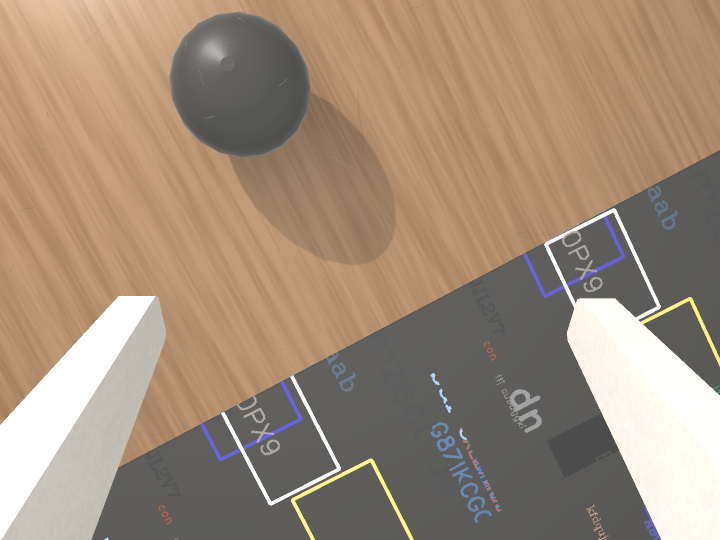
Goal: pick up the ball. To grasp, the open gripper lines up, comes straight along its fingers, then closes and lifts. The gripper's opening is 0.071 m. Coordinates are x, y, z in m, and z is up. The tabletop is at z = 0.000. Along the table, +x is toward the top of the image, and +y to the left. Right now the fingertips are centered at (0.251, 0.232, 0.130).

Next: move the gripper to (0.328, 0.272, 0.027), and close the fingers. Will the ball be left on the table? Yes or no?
No

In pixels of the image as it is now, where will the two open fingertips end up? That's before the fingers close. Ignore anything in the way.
(141, 61) and (340, 66)

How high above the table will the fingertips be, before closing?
0.027 m
